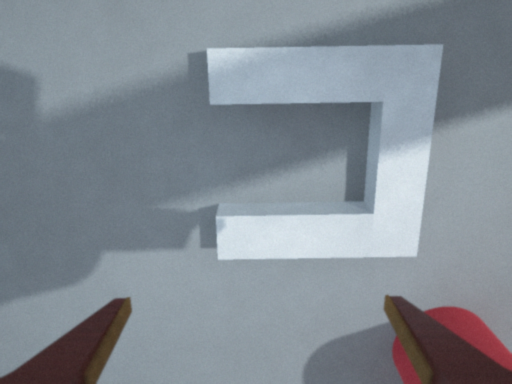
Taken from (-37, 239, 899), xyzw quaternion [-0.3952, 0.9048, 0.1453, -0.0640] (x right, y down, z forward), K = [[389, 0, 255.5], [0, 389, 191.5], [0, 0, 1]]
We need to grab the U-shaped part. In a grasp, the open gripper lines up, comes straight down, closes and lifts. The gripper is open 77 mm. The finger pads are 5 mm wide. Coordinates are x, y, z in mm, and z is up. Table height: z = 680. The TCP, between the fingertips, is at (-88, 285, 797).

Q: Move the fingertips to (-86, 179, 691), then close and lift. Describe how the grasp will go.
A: A finger hits the U-shaped part on the way in.

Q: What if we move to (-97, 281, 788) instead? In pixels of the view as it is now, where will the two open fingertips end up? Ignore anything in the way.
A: (169, 295) and (402, 293)
